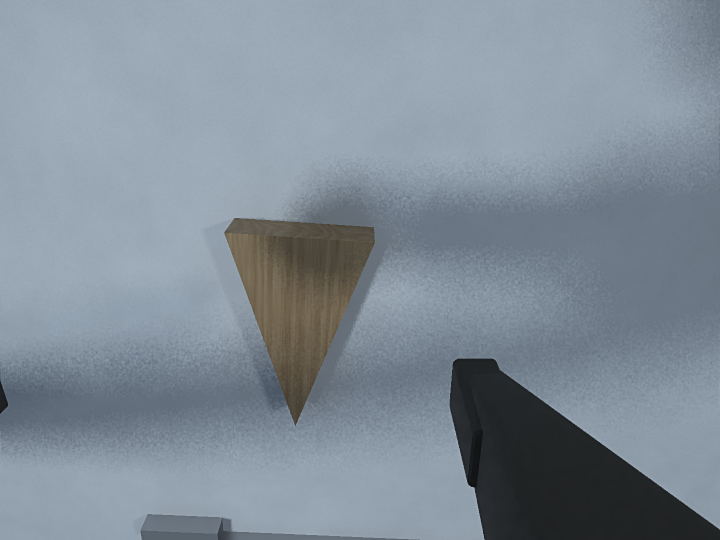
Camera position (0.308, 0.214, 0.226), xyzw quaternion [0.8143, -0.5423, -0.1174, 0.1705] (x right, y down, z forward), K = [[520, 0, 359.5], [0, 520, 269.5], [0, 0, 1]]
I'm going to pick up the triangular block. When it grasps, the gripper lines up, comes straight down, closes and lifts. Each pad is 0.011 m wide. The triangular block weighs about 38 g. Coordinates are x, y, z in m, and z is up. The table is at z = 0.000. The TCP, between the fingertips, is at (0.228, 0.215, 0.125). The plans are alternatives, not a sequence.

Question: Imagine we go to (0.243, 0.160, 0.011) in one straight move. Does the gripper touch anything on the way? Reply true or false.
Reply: true

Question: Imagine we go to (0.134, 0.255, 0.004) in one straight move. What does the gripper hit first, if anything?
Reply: The triangular block

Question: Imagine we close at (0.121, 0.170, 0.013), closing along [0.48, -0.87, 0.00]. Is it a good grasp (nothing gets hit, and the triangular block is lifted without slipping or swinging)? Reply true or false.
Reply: false

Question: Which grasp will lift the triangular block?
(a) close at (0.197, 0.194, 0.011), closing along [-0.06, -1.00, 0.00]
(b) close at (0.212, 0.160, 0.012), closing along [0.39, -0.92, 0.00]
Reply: (a)

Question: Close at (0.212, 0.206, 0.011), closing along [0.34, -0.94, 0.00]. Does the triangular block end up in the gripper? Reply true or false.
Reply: true

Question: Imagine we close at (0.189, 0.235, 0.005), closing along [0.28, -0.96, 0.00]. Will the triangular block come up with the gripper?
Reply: No

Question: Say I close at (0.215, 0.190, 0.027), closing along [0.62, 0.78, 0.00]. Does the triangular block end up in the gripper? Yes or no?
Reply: No

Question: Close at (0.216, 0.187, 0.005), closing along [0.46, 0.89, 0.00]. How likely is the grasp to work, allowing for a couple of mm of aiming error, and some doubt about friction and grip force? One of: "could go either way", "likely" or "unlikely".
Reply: could go either way
